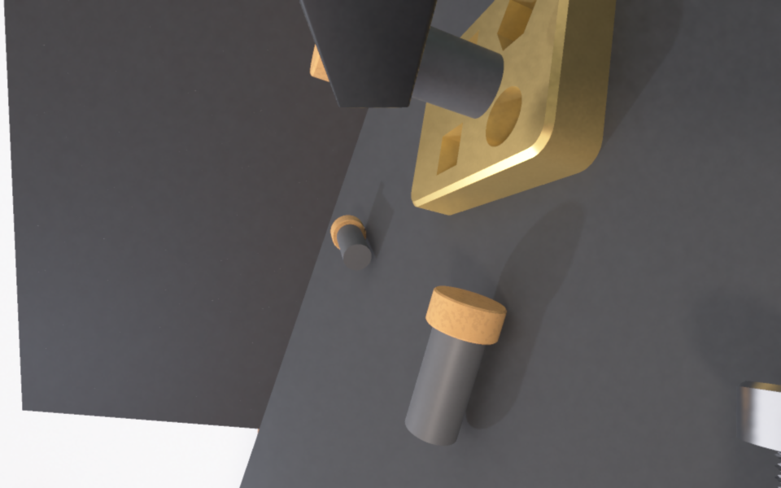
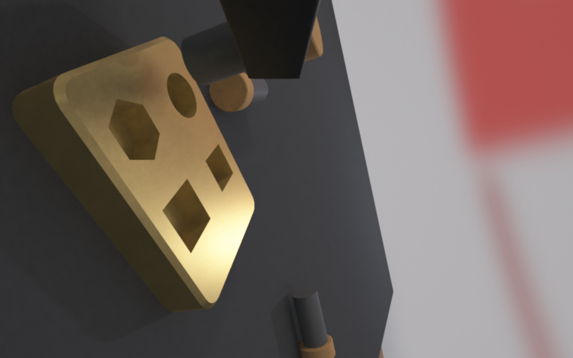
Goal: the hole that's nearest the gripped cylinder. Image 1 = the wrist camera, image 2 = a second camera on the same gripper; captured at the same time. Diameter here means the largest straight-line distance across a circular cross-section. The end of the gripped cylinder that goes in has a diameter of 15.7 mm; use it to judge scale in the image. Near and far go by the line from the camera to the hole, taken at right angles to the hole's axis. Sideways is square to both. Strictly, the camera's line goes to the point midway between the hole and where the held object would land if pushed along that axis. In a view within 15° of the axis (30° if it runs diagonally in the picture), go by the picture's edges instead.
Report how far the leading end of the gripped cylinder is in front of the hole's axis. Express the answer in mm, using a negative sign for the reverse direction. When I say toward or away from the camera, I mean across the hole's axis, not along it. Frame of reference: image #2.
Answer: 1.9
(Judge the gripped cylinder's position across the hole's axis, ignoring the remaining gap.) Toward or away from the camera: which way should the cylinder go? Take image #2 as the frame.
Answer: Away from the camera
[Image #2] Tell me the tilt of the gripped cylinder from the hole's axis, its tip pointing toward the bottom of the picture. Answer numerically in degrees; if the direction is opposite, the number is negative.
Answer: -1
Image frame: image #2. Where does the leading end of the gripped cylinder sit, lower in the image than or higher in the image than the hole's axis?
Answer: Higher
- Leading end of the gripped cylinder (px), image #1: [485, 86]
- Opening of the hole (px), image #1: [502, 116]
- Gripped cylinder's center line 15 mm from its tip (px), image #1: [429, 65]
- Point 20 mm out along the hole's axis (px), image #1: [435, 93]
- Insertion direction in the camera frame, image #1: [0.92, 0.21, 0.32]
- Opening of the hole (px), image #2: [182, 95]
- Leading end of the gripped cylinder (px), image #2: [196, 62]
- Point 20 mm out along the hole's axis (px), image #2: [231, 78]
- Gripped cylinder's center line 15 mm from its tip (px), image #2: [236, 47]
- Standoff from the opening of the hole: 11.1 mm
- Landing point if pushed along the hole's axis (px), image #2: [169, 72]
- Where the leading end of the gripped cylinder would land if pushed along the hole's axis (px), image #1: [523, 100]
